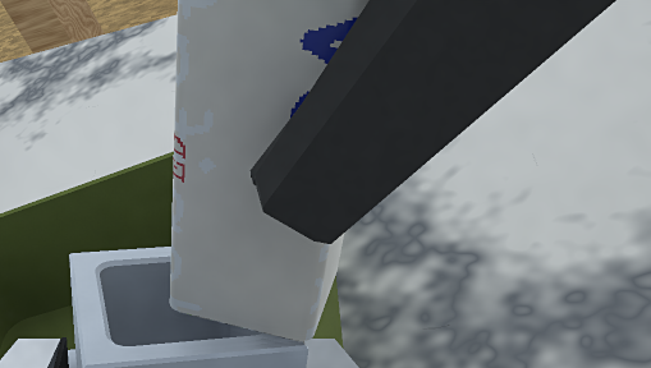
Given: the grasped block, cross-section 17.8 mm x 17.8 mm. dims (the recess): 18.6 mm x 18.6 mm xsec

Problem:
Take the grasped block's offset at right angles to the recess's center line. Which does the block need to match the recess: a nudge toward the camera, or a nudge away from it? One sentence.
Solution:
It needs a nudge toward the camera.
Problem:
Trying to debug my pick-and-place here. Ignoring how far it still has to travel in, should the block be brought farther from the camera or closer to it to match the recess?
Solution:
Closer
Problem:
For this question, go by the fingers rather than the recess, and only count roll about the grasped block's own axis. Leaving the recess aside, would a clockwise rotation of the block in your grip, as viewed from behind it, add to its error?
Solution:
Yes
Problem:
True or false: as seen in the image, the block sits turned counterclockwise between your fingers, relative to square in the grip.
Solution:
False
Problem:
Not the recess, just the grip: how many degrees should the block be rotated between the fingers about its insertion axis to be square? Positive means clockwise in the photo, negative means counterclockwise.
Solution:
-23°
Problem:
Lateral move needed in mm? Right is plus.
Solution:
-9.8 mm
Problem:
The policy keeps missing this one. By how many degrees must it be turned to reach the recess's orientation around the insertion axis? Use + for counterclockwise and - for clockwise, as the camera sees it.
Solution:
30°
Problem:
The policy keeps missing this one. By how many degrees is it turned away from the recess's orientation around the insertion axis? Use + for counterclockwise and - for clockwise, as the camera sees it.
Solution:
-30°
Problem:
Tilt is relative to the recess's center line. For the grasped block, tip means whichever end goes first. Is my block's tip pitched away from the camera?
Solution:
Yes.
